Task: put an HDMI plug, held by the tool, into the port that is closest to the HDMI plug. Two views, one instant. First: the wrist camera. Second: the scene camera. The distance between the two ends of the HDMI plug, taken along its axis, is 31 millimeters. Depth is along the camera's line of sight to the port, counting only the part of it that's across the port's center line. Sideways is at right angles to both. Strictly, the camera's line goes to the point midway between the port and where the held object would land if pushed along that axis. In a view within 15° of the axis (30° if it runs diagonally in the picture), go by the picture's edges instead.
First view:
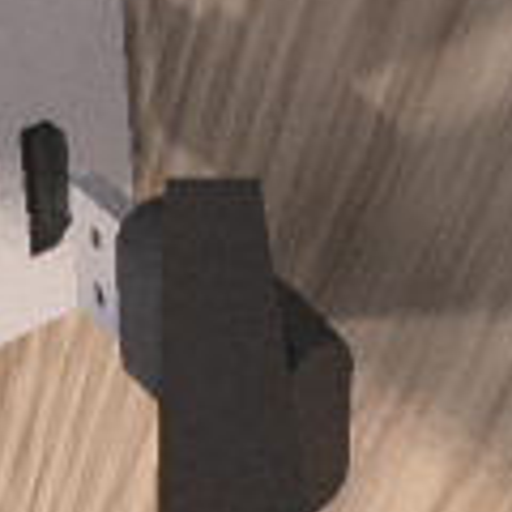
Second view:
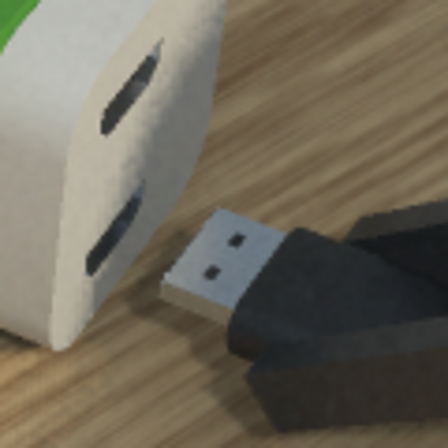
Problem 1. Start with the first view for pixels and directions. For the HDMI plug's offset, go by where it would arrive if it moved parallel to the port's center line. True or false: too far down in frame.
True
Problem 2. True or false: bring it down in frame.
False
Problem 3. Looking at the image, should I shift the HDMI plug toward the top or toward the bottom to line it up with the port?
Shift it toward the top of the image.
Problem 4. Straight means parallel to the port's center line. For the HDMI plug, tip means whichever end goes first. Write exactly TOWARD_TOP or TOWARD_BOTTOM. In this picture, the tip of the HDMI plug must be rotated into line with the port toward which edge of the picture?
TOWARD_BOTTOM
